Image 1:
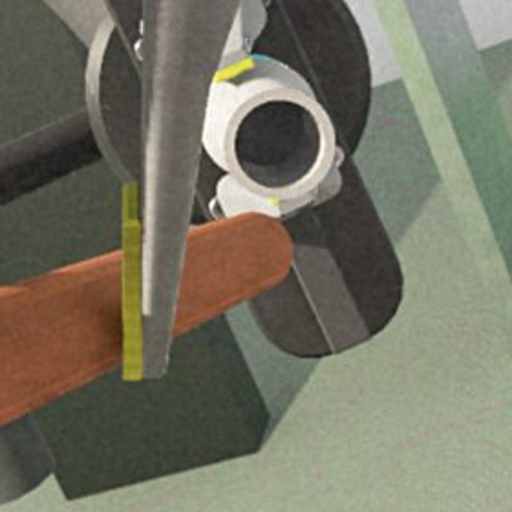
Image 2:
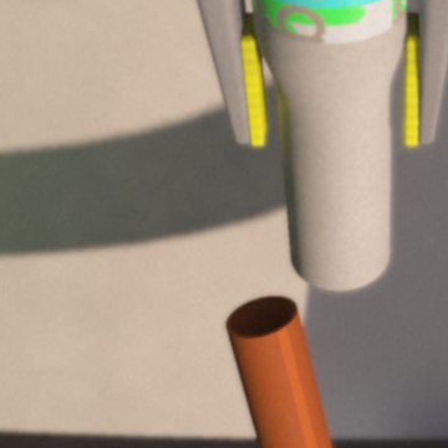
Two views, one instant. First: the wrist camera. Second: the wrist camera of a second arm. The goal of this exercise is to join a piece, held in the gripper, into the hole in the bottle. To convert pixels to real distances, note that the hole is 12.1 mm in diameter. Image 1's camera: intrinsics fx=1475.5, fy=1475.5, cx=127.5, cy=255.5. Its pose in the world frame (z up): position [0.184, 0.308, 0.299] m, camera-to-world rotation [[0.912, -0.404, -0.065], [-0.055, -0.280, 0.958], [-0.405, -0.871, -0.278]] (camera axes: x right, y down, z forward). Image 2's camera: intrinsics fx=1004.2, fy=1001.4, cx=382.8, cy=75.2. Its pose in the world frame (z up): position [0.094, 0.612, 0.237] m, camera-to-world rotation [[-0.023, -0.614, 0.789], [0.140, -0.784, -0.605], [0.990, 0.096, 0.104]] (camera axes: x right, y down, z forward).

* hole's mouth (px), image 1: (279, 144)
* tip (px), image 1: (253, 251)
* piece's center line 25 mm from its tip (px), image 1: (195, 274)
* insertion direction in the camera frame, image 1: [0.03, -0.17, 0.99]
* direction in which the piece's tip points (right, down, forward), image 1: [0.35, -0.11, 0.93]
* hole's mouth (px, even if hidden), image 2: (340, 252)
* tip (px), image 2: (261, 316)
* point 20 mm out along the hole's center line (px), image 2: (343, 339)
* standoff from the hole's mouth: 3.6 mm
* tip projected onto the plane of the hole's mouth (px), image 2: (259, 299)
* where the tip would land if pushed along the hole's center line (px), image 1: (251, 247)
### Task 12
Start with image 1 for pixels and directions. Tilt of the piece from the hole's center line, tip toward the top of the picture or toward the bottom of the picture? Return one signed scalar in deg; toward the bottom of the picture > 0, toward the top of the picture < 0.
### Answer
3
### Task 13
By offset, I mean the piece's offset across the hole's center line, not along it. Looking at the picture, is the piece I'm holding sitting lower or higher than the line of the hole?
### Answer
lower
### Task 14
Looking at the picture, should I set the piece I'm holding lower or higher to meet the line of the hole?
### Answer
higher
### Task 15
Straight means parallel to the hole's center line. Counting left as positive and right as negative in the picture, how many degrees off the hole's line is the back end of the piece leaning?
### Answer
19°
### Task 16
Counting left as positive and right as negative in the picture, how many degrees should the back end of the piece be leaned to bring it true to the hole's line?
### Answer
-19°
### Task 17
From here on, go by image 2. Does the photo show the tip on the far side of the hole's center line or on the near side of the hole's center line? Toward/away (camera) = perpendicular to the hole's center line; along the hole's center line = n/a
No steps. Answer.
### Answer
near side
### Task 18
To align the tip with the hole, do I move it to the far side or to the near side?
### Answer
far side
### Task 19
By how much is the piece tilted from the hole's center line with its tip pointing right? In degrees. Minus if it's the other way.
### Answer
-8
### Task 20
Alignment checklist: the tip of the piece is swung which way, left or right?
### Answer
left
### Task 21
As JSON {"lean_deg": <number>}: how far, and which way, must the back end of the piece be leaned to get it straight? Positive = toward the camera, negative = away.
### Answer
{"lean_deg": -17}
